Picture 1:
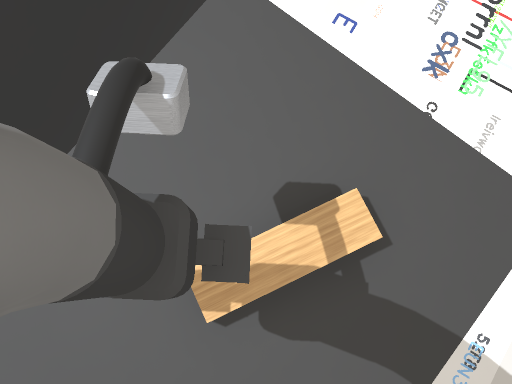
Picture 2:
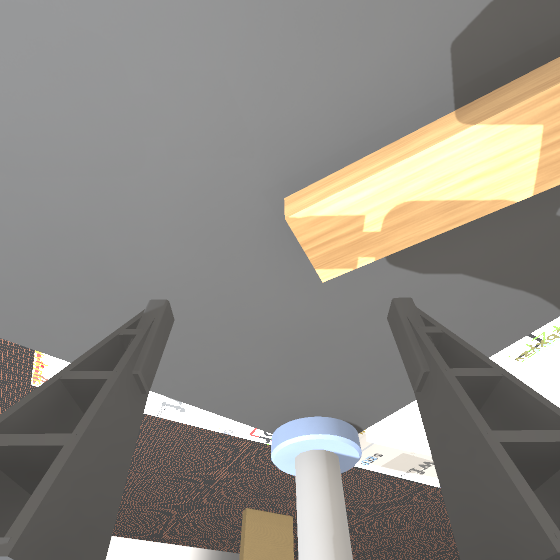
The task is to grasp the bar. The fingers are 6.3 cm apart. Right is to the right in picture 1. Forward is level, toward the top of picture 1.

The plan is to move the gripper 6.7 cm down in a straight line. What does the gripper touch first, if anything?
Nothing
